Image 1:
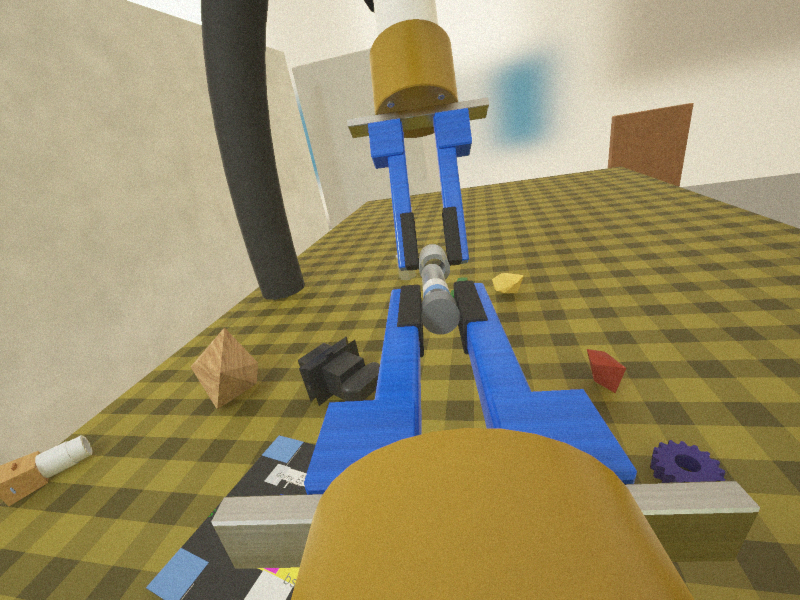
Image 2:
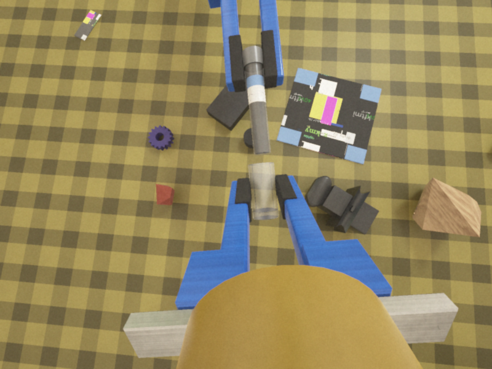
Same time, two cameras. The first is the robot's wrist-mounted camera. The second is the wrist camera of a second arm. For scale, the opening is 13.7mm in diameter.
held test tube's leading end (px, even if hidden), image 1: [432, 273]
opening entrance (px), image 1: [434, 269]
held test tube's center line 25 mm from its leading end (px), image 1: [434, 284]
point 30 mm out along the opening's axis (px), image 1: [436, 280]
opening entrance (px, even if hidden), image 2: [260, 163]
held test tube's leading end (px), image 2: [262, 154]
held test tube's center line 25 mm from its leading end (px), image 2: [259, 121]
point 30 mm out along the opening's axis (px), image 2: [257, 124]
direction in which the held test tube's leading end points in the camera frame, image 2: [0.10, 0.99, 0.02]
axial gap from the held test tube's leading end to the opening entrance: 7 mm
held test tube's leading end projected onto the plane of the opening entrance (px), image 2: [263, 163]
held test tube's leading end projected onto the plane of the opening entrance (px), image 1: [431, 271]

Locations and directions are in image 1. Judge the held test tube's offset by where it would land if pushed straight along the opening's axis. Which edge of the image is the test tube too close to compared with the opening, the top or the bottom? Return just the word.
bottom

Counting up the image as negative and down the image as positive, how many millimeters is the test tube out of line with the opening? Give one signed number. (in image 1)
+1 mm
